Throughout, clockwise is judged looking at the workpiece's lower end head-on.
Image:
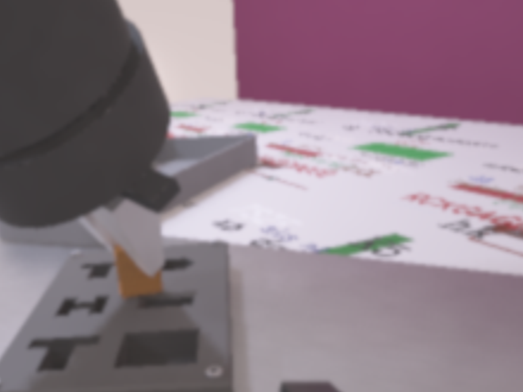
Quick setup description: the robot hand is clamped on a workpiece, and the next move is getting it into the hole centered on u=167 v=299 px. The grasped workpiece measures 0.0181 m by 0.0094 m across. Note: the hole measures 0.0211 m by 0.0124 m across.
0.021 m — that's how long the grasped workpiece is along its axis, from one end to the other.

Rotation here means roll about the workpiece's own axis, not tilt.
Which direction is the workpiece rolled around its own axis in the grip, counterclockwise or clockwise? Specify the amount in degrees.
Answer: Counterclockwise, 31 deg
